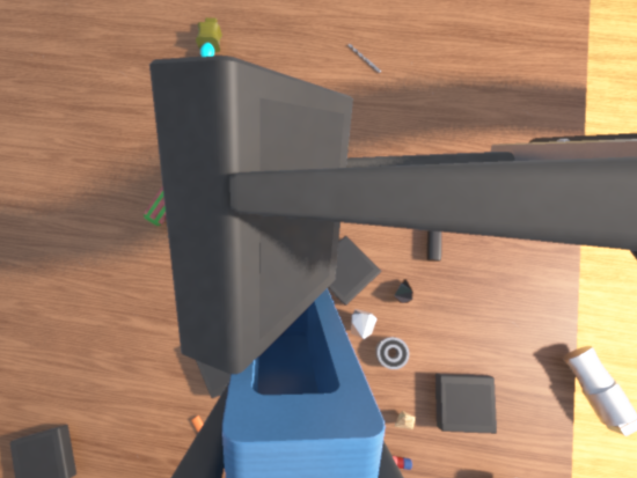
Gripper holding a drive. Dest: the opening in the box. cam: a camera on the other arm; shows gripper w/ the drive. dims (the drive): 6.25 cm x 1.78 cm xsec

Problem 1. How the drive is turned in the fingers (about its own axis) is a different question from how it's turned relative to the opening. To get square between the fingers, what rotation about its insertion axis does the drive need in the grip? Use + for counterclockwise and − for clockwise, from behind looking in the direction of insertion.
31°

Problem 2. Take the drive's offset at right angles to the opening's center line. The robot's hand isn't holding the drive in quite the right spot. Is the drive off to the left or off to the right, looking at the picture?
It's off to the left.

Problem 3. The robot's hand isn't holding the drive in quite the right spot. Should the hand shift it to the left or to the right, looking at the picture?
It should shift it to the right.

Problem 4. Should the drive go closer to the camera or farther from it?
Closer

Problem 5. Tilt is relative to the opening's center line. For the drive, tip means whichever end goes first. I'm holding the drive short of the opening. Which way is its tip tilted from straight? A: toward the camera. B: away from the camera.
B

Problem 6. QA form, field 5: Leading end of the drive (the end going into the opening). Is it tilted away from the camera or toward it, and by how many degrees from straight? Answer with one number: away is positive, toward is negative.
3°

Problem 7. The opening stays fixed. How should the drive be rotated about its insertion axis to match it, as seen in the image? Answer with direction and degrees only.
counterclockwise 31 degrees
